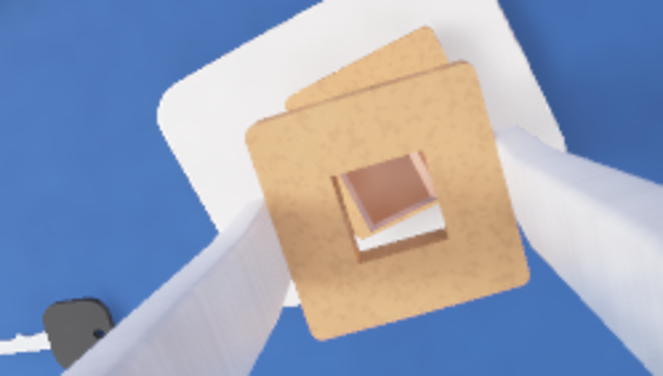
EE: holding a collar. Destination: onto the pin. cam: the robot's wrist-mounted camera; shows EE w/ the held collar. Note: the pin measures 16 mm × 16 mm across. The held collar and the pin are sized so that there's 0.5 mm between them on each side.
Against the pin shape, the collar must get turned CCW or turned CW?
CCW

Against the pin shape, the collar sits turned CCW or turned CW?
CW

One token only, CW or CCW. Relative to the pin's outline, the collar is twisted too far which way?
CW

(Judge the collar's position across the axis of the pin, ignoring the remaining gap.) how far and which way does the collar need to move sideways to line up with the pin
0.9 mm left
